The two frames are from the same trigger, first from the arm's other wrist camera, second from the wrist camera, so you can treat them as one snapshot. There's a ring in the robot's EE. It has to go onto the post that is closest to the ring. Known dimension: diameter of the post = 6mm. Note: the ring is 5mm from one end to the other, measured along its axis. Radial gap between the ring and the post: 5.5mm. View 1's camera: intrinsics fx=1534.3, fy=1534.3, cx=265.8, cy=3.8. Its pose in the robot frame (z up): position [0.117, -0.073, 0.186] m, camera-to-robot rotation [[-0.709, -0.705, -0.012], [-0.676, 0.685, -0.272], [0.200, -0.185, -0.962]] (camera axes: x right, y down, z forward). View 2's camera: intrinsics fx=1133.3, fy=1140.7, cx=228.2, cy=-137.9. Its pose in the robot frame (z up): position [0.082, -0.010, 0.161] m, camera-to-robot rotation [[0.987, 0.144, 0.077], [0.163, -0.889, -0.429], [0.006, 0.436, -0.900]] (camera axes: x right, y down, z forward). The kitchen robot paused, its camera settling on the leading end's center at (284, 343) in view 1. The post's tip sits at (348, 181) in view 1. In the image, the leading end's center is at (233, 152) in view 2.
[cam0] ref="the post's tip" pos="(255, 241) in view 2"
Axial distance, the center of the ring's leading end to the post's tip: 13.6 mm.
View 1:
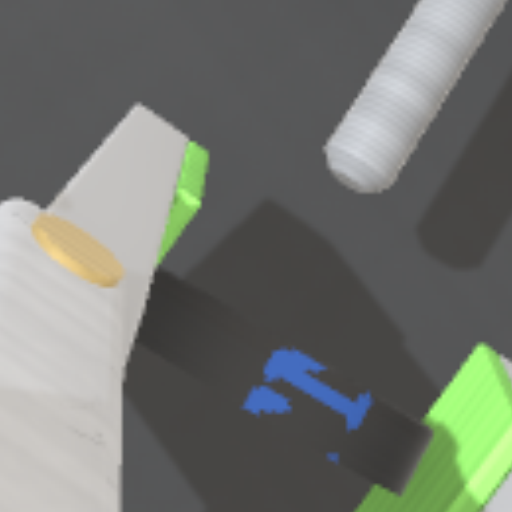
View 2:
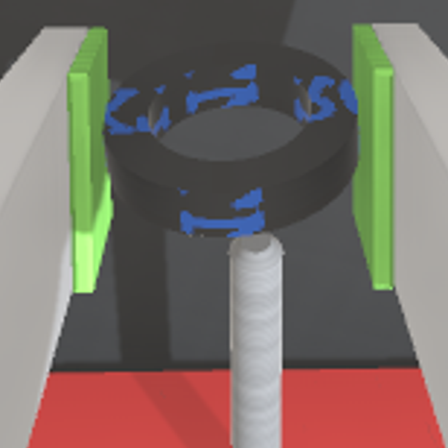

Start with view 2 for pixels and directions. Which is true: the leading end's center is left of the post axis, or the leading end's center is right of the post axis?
Left
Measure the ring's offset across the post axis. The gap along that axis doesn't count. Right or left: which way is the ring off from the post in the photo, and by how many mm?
Left, 2.4 mm
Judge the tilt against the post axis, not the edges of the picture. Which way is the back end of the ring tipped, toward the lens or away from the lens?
Away from the lens
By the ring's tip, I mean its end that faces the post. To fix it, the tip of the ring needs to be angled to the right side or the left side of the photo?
It needs to be angled to the left side.
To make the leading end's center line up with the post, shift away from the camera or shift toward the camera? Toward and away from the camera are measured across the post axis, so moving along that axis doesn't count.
Away
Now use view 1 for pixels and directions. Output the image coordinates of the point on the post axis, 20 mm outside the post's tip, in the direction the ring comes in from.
(210, 396)
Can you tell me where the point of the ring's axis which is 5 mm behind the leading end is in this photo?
(252, 400)
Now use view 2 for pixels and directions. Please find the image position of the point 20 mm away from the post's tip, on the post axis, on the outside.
(255, 94)
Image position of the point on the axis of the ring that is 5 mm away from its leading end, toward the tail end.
(229, 112)
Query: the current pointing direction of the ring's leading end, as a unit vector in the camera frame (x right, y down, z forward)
[0.08, 0.92, 0.38]
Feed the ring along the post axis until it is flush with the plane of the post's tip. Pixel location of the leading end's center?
(234, 250)
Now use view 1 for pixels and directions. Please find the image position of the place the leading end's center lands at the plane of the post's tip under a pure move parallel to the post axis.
(376, 197)
